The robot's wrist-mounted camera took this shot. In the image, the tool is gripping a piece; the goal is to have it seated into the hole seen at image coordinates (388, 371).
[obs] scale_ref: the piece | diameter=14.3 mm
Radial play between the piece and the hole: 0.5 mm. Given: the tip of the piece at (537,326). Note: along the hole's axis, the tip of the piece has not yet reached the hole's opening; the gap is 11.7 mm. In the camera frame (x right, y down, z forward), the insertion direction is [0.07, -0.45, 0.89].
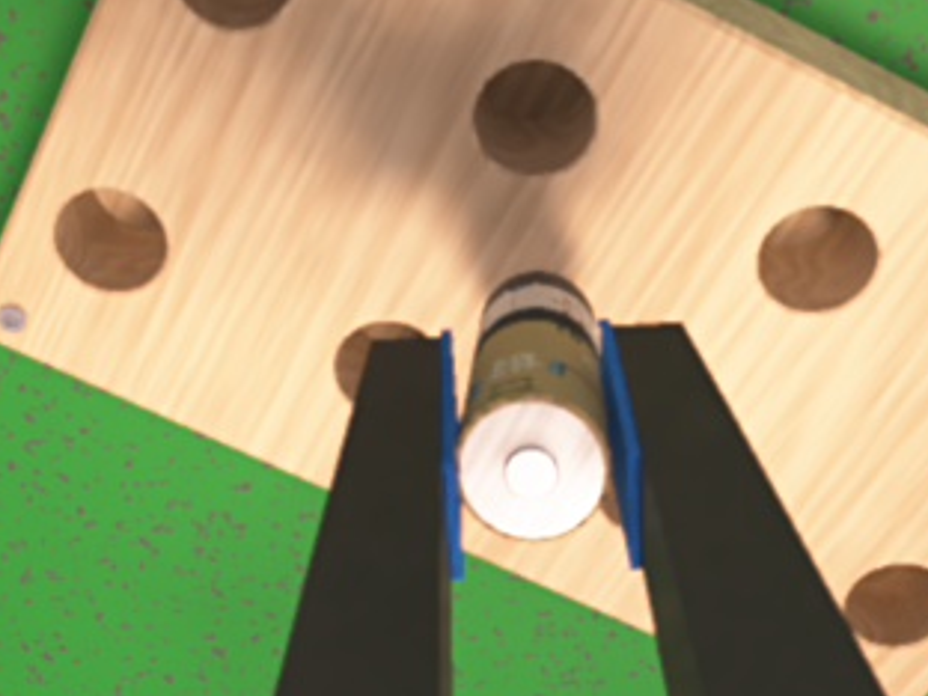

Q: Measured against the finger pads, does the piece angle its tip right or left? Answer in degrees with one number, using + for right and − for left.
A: 4

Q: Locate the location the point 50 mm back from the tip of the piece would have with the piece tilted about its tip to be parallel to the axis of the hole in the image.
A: (545,586)

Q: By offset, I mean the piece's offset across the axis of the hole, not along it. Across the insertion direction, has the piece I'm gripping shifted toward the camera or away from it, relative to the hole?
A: It has shifted toward the camera.

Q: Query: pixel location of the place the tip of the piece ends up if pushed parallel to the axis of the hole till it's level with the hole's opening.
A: (536,283)

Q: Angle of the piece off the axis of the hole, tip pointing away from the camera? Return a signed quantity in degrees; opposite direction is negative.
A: 14

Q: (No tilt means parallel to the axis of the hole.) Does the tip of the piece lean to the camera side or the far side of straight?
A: It leans to the far side, by 14°.

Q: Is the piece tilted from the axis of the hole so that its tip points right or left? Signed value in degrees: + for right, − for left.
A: 3

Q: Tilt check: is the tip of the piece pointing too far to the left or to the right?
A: right

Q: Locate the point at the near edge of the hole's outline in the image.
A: (390,322)
